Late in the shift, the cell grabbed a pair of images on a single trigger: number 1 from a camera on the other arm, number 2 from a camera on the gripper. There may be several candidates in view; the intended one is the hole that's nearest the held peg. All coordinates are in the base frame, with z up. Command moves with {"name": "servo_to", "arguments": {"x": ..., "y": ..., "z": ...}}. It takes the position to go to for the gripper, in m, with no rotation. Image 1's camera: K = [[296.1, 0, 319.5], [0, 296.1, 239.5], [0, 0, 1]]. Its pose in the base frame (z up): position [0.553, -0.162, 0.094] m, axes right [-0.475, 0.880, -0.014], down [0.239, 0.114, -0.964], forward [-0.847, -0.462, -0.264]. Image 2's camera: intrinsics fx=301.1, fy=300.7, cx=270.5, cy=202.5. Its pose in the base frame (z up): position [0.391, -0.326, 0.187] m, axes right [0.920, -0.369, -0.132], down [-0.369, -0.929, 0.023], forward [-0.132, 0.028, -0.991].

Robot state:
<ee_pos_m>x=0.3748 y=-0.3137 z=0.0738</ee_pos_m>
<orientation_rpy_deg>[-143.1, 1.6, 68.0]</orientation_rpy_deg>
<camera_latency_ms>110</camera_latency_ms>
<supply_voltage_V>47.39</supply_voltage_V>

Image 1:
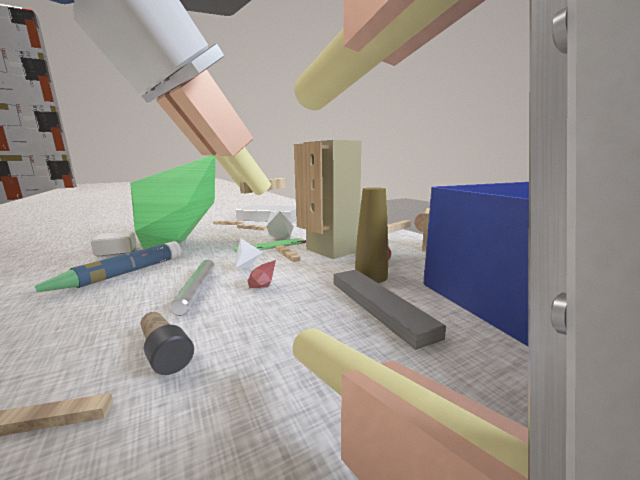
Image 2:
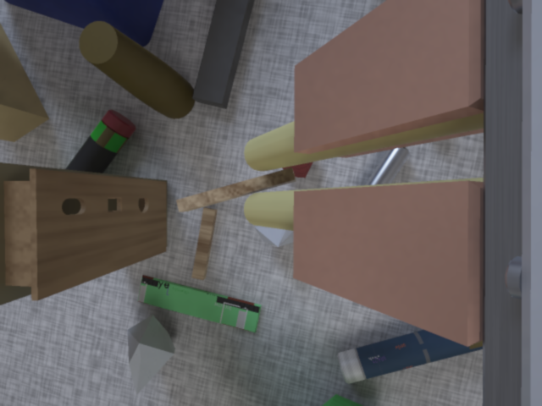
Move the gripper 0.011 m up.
{"name": "servo_to", "arguments": {"x": 0.3748, "y": -0.3137, "z": 0.0848}}
